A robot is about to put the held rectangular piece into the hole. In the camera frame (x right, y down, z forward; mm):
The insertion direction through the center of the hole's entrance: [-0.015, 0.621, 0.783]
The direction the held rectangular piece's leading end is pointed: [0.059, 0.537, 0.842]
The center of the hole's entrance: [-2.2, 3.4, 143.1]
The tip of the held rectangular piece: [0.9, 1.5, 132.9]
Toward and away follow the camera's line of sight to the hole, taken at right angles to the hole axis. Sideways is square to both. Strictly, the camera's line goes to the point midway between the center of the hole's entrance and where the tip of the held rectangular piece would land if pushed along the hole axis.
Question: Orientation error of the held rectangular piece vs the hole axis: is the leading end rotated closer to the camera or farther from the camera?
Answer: Farther

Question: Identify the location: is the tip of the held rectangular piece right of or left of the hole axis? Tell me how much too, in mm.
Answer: Right, 3 mm

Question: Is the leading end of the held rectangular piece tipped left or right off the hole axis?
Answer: Right

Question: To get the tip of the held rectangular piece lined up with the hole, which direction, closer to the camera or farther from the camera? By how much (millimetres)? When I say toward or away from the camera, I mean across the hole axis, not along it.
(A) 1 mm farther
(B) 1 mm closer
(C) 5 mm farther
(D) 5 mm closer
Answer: C
